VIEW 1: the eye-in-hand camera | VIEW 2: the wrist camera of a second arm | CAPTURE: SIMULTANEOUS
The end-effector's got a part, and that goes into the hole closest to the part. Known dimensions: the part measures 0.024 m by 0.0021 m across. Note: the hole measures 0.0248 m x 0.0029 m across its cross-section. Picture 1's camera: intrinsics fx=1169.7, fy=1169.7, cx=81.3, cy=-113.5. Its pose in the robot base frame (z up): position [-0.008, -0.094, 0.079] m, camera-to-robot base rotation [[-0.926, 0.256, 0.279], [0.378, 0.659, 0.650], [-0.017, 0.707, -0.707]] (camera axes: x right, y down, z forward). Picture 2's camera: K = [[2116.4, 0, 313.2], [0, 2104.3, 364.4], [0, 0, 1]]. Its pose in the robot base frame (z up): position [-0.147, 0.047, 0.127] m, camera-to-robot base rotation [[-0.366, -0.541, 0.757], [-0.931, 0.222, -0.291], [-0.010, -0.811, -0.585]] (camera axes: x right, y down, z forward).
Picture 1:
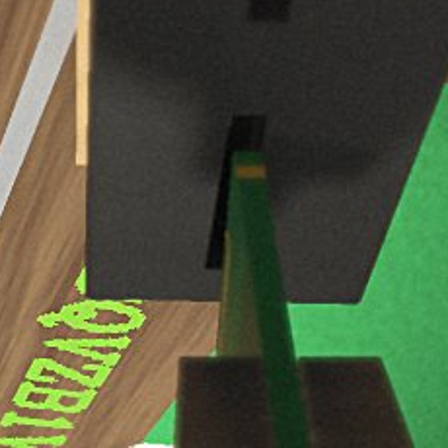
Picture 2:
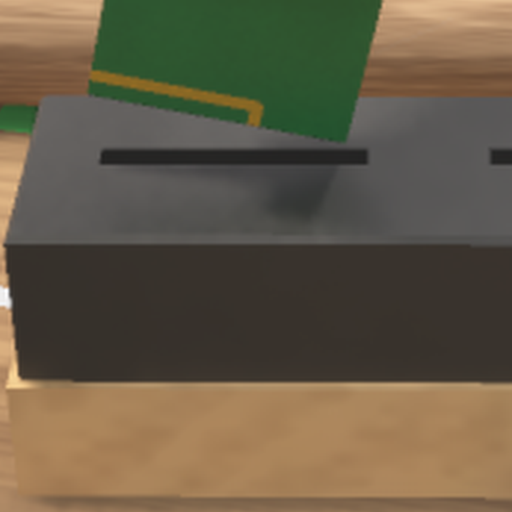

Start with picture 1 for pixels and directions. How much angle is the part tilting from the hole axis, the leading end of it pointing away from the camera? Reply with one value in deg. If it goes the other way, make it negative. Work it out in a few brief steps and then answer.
If it were straight, the part would be seen about 63° from end-on
It's seen about 50° from end-on
Its tail end leans 63 - 50 = 13° toward the camera, so its leading end points away from the camera
Answer: +13
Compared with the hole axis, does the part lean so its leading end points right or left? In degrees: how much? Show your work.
Leading end at (236, 256)
10 mm back along its center line: (250, 363)
If it were straight, that would be at (246, 379)
The difference has a component of 5.2 px right
At about 13.38 px/mm, that's 5.2 / 13.38 = 0.4 mm
Its tail end leans asin(0.4 / 10) = 2° that way, so its leading end points left
Answer: 2° left
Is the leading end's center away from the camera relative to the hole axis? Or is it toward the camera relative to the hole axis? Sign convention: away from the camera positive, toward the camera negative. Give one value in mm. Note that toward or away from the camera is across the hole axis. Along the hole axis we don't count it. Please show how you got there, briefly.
Picture 1: leading end at (236, 256), hole at (233, 199)
Picture 2: leading end at (217, 114), hole at (233, 156)
Let g be the gap along the axis, d the offset away from picture 1's camera, and s the offset to the right in picture 1
s ≈ -0.1 mm
In picture 1 it looks 4.5 mm out along the axis: 0.87 g + 0.5 d = 4.5
In picture 2 it looks -1.3 mm across the axis (right is positive): -1.0 d + 0.07 s = -1.3
Solving: g = 4.4 mm, d = 1.3 mm
Answer: +1.3
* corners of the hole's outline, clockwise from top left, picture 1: (230, 114), (268, 115), (235, 269), (204, 269)
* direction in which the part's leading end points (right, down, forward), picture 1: [0.01, -0.53, 0.85]
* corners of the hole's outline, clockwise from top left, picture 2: (101, 148), (367, 149), (367, 164), (98, 164)
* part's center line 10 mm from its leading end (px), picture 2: (238, 19)
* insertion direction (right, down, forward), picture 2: [0.01, 0.81, 0.58]
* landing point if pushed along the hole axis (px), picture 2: (219, 157)
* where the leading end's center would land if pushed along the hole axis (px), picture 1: (232, 207)
